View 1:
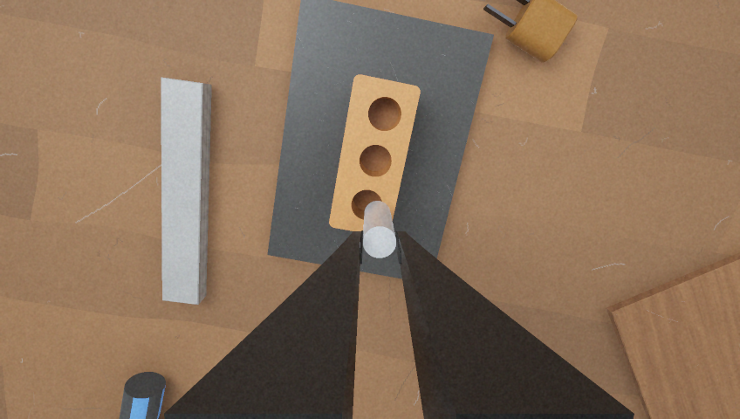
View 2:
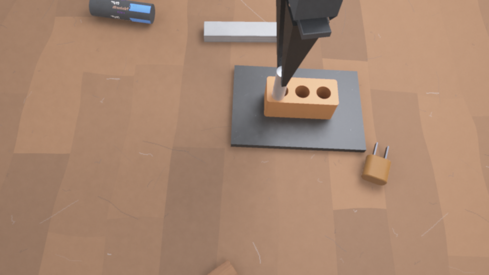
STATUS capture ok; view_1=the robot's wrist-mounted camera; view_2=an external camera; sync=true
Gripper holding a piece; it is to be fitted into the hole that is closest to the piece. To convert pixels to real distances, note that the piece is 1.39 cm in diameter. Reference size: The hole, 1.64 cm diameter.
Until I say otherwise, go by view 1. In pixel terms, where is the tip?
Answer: [377, 213]
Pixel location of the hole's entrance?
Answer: [366, 205]
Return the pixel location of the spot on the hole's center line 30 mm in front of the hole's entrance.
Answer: [366, 221]
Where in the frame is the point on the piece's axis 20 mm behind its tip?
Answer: [378, 224]
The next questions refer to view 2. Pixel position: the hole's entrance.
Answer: [281, 90]
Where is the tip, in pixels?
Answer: [278, 95]
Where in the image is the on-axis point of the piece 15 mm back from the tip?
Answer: [279, 87]
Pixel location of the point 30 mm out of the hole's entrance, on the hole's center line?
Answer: [284, 75]
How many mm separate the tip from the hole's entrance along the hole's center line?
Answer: 0.2 mm
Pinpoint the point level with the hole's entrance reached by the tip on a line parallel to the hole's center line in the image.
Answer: [278, 95]
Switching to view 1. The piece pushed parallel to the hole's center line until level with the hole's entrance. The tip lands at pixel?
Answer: [377, 213]
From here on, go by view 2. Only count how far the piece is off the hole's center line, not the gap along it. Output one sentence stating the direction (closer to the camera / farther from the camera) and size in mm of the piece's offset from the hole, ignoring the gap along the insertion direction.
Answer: The piece is 6.9 mm closer to the camera.
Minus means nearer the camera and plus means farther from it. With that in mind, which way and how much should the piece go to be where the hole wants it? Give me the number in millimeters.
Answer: +6.9 mm
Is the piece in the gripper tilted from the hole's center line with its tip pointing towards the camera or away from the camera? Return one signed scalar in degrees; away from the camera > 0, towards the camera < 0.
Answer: 0
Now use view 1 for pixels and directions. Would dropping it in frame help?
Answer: No
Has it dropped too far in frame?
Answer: Yes
